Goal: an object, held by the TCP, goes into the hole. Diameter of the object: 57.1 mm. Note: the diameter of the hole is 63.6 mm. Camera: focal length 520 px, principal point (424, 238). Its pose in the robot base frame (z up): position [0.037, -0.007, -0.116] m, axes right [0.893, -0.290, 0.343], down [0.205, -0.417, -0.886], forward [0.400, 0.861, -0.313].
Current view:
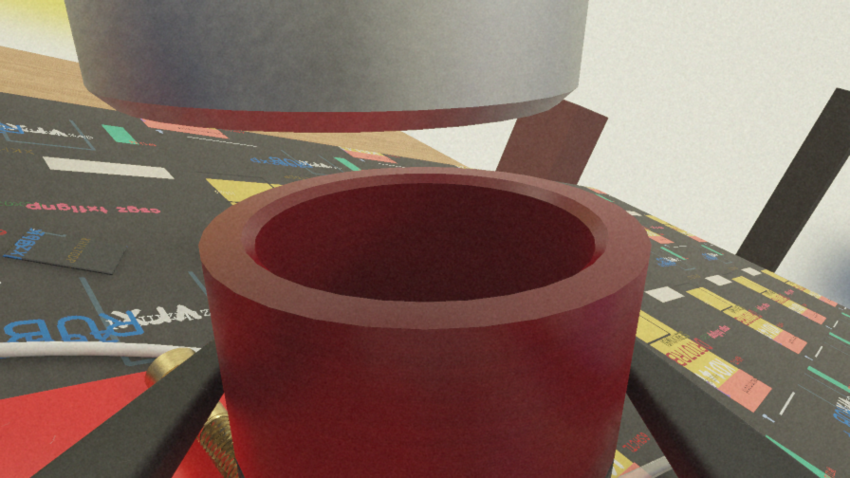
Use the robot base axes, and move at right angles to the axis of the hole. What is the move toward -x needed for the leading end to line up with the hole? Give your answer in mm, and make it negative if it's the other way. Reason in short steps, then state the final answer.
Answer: Move to the right ≈ 11.5 mm, along [0.91, -0.23, 0.34]
Move further from the camera ≈ 24.9 mm, along [0.24, 0.97, 0.02]
x: 11.5 × 0.91 + 24.9 × 0.24 = 16.4 mm
=> -16.4
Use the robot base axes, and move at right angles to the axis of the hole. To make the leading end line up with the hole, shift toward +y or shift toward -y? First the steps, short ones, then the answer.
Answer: Move to the right ≈ 11.5 mm, along [0.91, -0.23, 0.34]
Move further from the camera ≈ 24.9 mm, along [0.24, 0.97, 0.02]
y: 11.5 × -0.23 + 24.9 × 0.97 = 21.5 mm
=> +y
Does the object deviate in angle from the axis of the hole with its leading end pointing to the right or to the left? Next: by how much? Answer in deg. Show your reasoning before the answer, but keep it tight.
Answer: Leading end at (347, 90)
10 mm back along its center line: (343, 5)
If it were straight, that would be at (342, 5)
The difference has a component of 1.0 px to the right
At about 8.3 px/mm, that's 1.0 / 8.3 = 0.1 mm
Its rear end leans asin(0.1 / 10) = 1° that way, so its leading end points to the left
=> left, 1°
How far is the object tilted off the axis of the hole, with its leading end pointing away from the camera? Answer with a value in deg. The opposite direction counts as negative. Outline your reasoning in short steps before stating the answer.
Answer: If it were straight, the object would be seen about 84° from end-on
It's seen about 83° from end-on
Its rear end leans 84 - 83 = 1° nearer to the camera, so its leading end points further from the camera
=> 1
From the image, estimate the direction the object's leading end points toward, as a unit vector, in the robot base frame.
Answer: [0.33, -0.04, -0.94]
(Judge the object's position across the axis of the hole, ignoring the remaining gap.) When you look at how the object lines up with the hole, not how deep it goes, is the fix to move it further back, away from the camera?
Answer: Yes
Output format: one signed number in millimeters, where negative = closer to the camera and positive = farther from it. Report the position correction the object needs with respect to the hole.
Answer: 24.9
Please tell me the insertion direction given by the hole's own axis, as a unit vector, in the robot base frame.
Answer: [0.34, -0.07, -0.94]
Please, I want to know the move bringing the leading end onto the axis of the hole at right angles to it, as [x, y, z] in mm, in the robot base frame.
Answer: [16.5, 21.5, 4.4]
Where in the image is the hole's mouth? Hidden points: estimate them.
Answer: (424, 217)
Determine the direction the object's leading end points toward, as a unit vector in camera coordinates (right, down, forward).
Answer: [-0.01, 0.92, 0.39]
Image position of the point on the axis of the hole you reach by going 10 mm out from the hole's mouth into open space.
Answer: (424, 166)
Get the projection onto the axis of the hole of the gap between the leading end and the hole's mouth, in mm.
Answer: 26.3 mm
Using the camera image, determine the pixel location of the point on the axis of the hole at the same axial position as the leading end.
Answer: (424, 75)
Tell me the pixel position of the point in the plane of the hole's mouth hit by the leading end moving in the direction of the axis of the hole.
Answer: (357, 275)
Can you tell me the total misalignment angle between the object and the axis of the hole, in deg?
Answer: 1°
